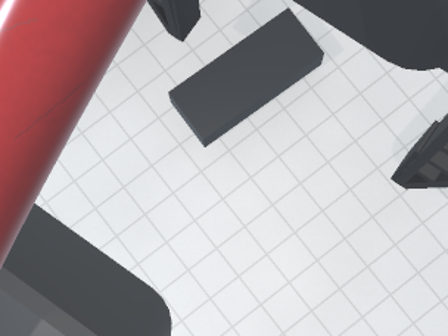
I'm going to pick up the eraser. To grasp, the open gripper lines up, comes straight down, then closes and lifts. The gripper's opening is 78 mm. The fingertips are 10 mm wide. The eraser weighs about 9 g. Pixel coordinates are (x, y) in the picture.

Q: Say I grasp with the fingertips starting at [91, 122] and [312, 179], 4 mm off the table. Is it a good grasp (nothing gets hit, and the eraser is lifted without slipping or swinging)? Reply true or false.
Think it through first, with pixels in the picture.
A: Way in: clear.
The fingers overlap it by 7 mm from their tips.
They meet a corner or a slope.
That's too steep for friction to hold.
Answer: false
